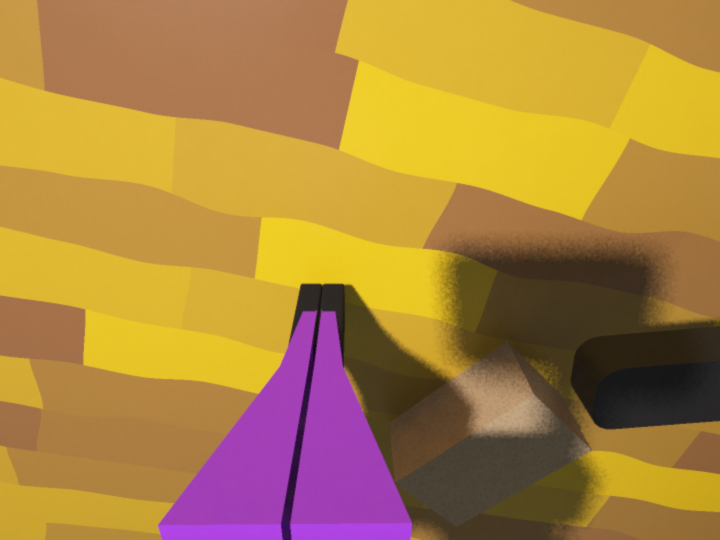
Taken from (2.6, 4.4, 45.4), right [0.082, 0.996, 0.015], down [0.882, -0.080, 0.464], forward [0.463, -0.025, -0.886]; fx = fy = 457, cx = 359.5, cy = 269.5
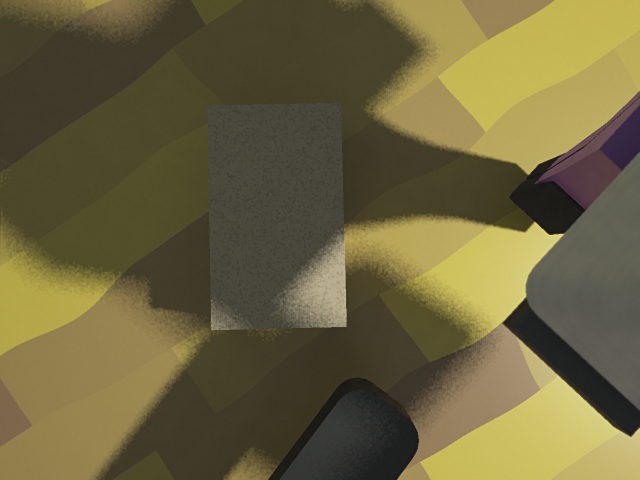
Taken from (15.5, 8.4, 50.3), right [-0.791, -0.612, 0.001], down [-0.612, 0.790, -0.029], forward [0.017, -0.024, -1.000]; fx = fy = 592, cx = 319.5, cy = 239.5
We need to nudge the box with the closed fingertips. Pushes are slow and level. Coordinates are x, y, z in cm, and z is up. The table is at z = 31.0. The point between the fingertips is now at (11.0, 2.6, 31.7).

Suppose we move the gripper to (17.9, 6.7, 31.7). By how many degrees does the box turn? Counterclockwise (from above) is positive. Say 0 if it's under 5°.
35

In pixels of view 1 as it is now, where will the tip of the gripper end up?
(440, 437)

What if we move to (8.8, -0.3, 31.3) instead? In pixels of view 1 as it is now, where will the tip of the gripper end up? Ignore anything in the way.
(231, 249)

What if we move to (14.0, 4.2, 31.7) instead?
(375, 368)

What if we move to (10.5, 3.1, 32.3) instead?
(333, 299)

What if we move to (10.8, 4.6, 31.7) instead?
(378, 296)

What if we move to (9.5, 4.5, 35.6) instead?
(379, 328)
